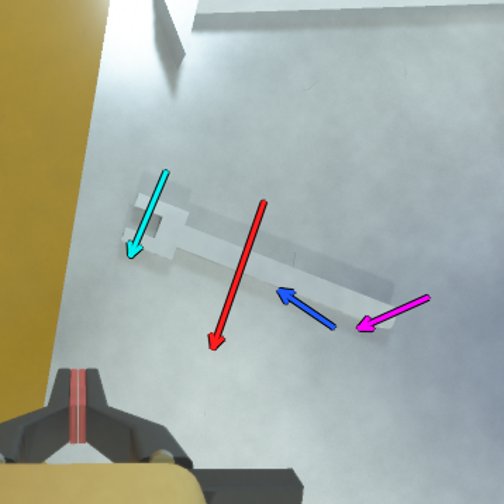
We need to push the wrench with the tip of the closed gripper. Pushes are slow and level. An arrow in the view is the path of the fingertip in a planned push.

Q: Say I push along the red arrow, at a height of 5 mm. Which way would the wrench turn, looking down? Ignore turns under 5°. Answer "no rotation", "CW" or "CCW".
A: CCW
